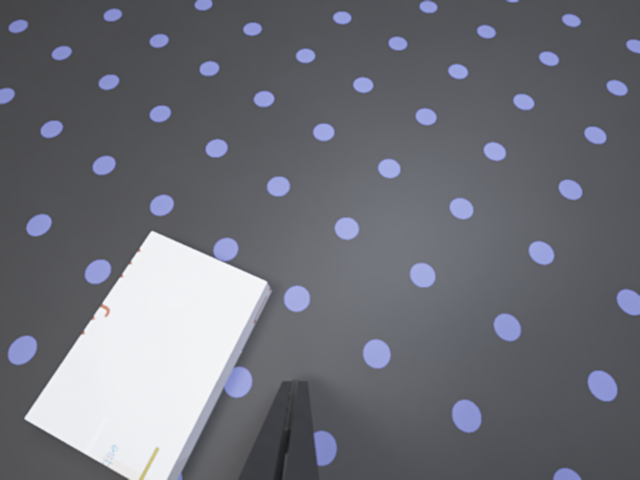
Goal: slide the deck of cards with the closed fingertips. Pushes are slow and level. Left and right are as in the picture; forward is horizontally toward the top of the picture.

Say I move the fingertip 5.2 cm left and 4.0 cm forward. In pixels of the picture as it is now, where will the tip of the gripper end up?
[188, 297]

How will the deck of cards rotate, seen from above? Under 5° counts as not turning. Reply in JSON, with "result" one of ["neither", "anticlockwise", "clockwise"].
{"result": "anticlockwise"}

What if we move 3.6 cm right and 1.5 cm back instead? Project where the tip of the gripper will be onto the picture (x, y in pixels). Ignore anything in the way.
[379, 427]
